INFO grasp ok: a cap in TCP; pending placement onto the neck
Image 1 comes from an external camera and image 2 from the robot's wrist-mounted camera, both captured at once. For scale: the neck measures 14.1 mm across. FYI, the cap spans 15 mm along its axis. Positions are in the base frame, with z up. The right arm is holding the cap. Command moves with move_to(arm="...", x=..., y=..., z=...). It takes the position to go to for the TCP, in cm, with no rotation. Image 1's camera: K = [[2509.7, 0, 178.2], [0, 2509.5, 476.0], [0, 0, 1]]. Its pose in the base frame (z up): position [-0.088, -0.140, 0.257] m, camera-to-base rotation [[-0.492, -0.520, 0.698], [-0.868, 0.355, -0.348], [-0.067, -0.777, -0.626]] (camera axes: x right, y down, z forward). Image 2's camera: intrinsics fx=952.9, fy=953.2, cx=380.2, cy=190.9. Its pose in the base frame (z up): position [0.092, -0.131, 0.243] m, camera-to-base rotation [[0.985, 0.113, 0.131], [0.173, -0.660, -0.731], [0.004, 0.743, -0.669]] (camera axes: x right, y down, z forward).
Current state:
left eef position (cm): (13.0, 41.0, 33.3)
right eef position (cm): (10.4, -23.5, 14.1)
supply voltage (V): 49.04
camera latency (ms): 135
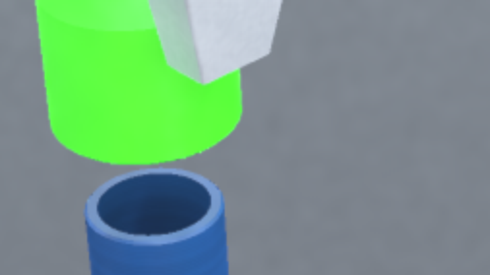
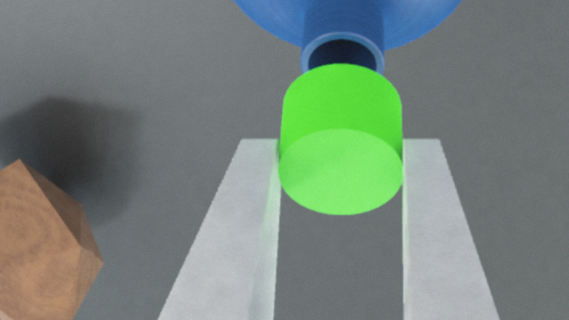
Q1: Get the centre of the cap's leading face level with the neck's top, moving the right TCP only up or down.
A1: move_to(arm="right", x=10.4, y=-23.5, z=13.1)
